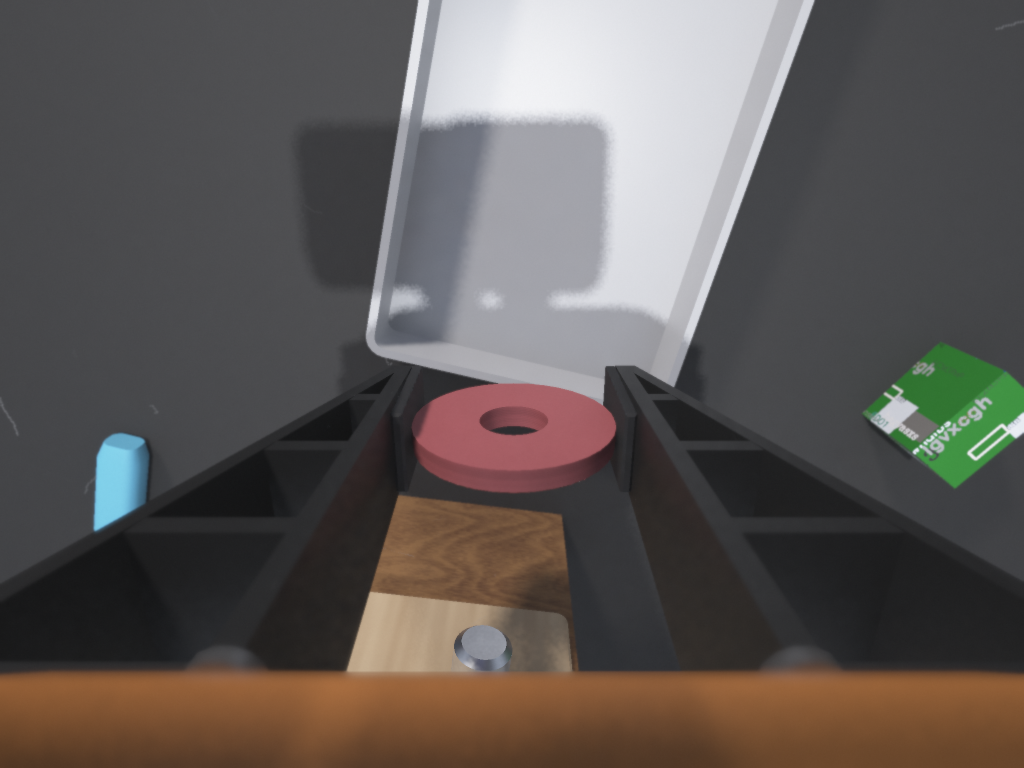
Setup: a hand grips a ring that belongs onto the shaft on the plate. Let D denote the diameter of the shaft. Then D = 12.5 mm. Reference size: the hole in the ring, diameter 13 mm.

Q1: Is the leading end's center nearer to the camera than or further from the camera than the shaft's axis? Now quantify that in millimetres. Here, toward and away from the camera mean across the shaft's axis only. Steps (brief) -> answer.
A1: Leading end at (513, 440), shaft at (484, 641)
Gap along the axis ≈ 45.5 mm
Pushed straight on, it lands at (486, 626)
Its miss has a component of 15.7 px further from the camera
Scale that way ≈ 3.5 px/mm
Offset = 15.7 / 3.5 = 4.5 mm
Answer: 4.5 mm further
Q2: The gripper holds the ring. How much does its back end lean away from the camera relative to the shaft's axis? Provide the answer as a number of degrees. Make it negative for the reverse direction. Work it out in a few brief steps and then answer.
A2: If it were straight, the ring would be seen about 64° from end-on
It's seen about 63° from end-on
Its back end leans 64 - 63 = 1° nearer to the camera, so its leading end points further from the camera
Answer: -1
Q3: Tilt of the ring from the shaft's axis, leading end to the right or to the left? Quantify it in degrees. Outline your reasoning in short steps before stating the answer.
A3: Leading end at (513, 440)
10 mm back along its center line: (513, 392)
If it were straight, that would be at (520, 392)
The difference has a component of 7.0 px to the left
At about 5.41 px/mm, that's 7.0 / 5.41 = 1.3 mm
Its back end leans asin(1.3 / 10) = 7° that way, so its leading end points to the right
Answer: 7 degrees right
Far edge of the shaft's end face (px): (486, 625)
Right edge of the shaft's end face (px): (506, 645)
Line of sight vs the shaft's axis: 46 degrees
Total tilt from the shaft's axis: 7 degrees
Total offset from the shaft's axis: 4.5 mm
